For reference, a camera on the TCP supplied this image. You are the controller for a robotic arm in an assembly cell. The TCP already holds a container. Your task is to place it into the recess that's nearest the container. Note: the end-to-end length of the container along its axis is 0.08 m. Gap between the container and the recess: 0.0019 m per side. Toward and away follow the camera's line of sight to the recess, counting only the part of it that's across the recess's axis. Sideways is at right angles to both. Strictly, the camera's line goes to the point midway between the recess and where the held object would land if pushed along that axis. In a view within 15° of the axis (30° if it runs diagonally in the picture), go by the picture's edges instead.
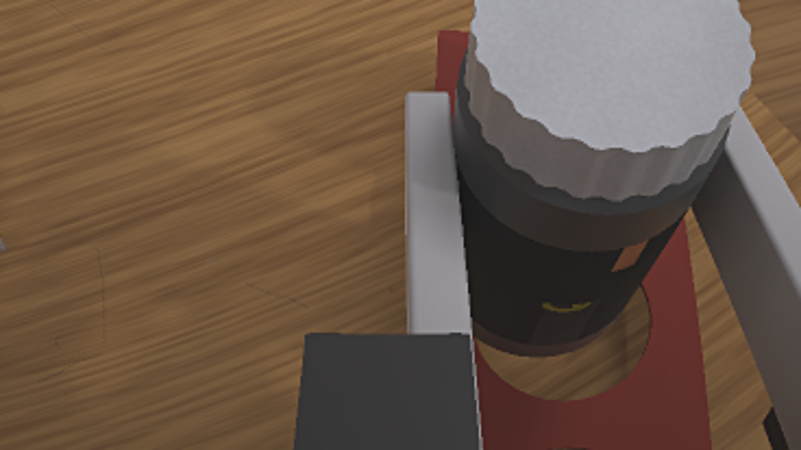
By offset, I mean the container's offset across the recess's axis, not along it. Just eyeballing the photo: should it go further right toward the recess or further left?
It should go further right.
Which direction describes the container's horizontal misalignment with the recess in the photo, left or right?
Left
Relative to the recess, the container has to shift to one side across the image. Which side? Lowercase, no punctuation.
right
